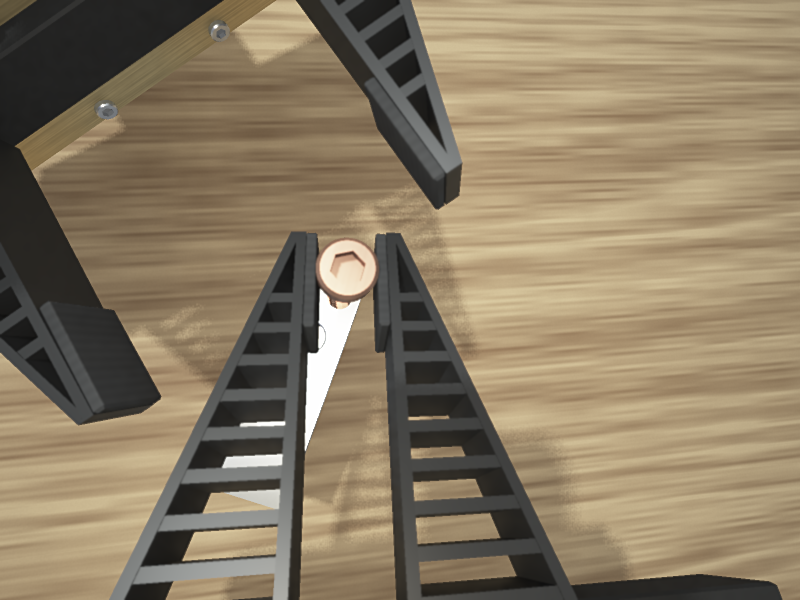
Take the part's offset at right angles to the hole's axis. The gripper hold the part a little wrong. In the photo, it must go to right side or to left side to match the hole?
Left side
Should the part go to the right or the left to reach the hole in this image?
The left
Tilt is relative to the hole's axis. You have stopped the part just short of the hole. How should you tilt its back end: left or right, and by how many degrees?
Left, 3°
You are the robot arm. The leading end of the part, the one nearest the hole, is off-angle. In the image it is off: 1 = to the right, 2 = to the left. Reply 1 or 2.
2
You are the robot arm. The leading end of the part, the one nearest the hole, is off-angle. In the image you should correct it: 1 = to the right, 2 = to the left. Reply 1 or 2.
1
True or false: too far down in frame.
False
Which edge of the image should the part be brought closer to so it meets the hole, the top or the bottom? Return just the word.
bottom
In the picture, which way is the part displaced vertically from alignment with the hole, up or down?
Up
